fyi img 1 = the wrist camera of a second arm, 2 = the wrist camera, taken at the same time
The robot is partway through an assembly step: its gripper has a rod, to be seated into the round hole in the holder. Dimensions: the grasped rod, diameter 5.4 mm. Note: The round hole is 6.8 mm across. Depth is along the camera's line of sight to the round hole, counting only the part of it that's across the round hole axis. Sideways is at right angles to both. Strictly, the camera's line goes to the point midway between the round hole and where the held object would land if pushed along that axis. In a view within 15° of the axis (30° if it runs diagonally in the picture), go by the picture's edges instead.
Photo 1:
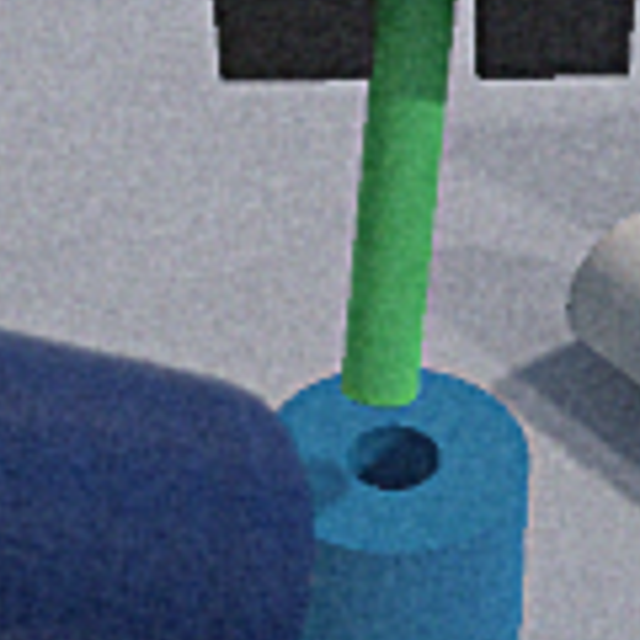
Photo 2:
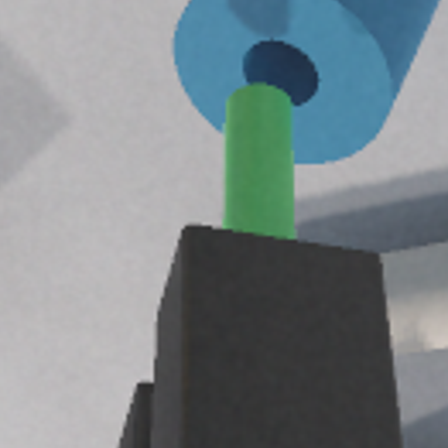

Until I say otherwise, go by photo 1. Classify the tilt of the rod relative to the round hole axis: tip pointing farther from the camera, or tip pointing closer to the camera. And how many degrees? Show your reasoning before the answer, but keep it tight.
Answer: If it were straight, the rod would be seen about 49° from end-on
It's seen about 70° from end-on
Its back end leans 70 - 49 = 21° farther from the camera, so its tip points closer to the camera
Final answer: Closer, 21 degrees
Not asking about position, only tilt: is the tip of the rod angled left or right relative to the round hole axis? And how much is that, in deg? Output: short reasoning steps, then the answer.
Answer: Tip at [378, 395]
20 mm back along its center line: [405, 106]
If it were straight, that would be at [381, 158]
The difference has a component of 23.9 px right
At about 15.2 px/mm, that's 23.9 / 15.2 = 1.6 mm
Its back end leans asin(1.6 / 20) = 5° that way, so its tip points left
Final answer: Left, 5 degrees
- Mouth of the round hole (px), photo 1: [393, 457]
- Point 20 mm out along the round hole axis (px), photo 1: [397, 228]
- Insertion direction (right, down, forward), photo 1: [0.01, 0.59, 0.81]
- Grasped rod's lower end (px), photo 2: [258, 104]
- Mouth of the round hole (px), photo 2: [280, 73]
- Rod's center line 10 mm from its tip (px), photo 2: [258, 201]
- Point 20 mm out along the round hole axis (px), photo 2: [192, 229]
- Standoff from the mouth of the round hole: 5.8 mm
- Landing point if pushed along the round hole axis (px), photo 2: [281, 63]
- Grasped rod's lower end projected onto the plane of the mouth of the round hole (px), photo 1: [377, 458]
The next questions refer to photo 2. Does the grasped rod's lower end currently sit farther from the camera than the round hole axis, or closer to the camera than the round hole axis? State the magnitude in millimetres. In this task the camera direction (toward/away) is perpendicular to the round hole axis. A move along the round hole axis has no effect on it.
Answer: Closer, 1.1 mm
